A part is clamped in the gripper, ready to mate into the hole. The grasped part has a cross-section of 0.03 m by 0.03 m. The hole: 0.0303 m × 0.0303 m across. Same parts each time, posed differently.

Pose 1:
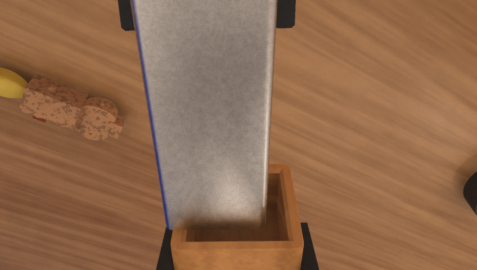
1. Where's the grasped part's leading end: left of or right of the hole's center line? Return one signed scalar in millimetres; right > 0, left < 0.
-6.3
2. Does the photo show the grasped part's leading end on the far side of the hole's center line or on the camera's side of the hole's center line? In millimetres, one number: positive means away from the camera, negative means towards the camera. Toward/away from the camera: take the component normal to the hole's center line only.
3.0
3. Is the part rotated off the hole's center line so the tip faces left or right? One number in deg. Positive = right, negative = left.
0
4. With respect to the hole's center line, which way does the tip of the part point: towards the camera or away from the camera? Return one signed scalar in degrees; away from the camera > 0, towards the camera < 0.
0
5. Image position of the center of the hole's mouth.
(236, 201)
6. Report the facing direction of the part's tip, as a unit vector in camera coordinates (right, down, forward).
[0.00, 0.82, 0.57]

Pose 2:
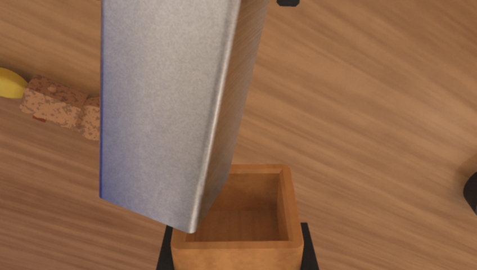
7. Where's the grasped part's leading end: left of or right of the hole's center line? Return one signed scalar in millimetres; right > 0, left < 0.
-20.9
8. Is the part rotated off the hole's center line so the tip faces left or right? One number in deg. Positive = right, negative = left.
-12
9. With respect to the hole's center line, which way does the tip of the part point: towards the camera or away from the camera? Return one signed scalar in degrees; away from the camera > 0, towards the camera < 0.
-1
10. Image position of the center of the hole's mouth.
(236, 201)
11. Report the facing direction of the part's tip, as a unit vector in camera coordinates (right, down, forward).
[-0.19, 0.83, 0.53]

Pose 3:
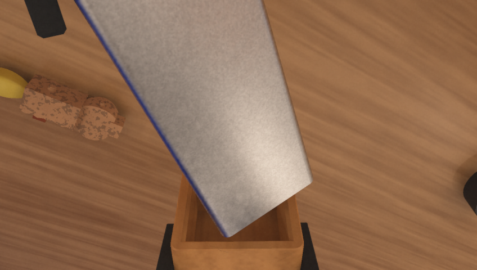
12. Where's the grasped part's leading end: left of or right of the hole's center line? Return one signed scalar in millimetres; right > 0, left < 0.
2.8
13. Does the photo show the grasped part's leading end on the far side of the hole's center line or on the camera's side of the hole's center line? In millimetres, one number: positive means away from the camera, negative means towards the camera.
-2.6
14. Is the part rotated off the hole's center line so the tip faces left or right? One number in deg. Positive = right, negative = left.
17
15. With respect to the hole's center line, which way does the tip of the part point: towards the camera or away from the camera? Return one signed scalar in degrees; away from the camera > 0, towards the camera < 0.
9
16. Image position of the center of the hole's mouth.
(236, 201)
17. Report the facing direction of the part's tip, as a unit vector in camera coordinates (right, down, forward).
[0.30, 0.69, 0.66]

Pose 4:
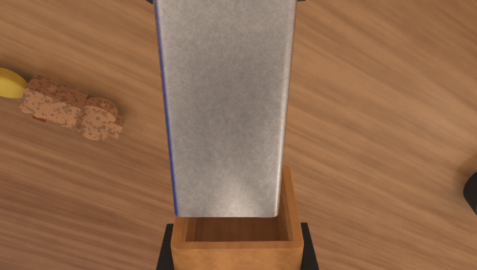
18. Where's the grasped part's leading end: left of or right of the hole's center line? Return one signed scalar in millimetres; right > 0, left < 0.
-3.0
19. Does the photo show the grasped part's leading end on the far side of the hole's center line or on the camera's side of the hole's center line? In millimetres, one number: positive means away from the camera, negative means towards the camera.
1.3
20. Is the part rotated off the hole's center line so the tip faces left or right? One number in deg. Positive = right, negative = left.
-1
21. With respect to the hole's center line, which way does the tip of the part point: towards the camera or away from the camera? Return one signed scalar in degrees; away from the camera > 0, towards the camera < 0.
-3
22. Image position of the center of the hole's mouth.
(236, 201)
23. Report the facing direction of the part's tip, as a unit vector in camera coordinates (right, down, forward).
[-0.01, 0.85, 0.53]

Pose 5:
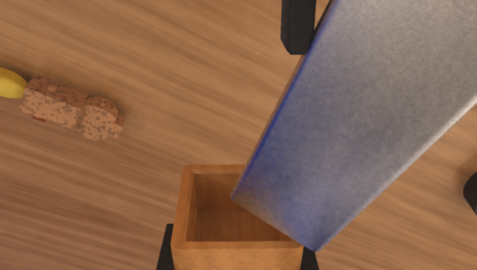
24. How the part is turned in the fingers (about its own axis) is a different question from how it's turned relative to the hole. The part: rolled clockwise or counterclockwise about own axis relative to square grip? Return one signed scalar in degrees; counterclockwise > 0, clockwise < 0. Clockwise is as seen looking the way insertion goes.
-28
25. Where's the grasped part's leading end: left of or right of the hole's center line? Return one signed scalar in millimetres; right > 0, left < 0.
16.9
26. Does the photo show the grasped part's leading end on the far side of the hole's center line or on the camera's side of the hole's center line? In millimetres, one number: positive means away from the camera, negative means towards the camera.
-0.6
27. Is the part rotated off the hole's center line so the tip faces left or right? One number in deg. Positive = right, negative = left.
-17
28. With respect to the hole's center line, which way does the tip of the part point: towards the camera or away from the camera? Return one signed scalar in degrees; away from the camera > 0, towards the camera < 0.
14
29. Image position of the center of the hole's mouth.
(236, 201)
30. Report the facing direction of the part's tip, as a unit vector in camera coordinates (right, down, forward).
[-0.27, 0.62, 0.74]

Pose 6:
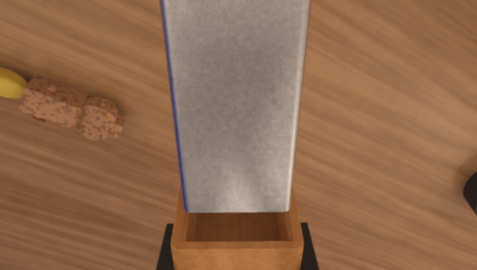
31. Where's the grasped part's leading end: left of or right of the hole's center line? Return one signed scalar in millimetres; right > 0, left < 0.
0.0
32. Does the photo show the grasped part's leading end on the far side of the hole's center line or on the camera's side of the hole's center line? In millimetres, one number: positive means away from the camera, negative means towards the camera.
0.0
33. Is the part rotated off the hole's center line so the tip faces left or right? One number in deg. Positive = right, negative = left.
0
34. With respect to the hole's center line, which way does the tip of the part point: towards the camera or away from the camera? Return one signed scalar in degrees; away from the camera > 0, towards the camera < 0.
0
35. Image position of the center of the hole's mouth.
(236, 201)
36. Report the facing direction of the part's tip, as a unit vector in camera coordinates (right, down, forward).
[0.00, 0.82, 0.57]

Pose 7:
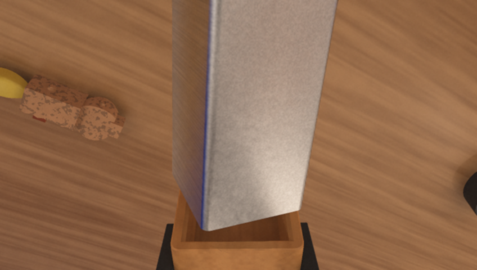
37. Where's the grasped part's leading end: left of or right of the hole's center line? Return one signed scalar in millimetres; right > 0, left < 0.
-0.8
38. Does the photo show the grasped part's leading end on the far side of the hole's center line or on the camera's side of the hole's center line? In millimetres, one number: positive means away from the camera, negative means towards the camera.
-5.7
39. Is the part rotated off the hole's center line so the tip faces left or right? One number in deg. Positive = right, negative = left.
-4
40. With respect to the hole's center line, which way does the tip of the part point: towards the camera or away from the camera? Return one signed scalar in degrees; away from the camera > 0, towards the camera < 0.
-8
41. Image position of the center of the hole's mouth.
(236, 201)
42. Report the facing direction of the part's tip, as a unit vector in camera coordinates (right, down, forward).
[-0.07, 0.89, 0.45]

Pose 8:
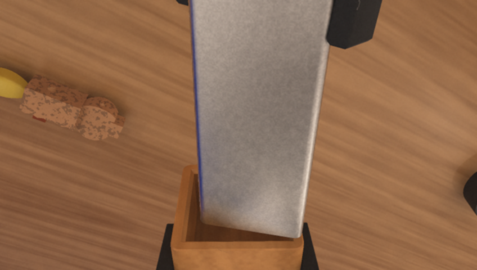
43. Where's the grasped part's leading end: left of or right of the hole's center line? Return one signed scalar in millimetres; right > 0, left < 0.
6.4
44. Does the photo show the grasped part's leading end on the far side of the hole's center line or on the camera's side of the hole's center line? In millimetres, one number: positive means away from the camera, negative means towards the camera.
0.2
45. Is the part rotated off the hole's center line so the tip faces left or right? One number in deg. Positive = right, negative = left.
-1
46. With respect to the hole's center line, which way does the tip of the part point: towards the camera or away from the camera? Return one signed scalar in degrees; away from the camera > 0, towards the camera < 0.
-1
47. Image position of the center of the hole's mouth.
(236, 201)
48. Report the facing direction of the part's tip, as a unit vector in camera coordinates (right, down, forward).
[-0.01, 0.83, 0.56]
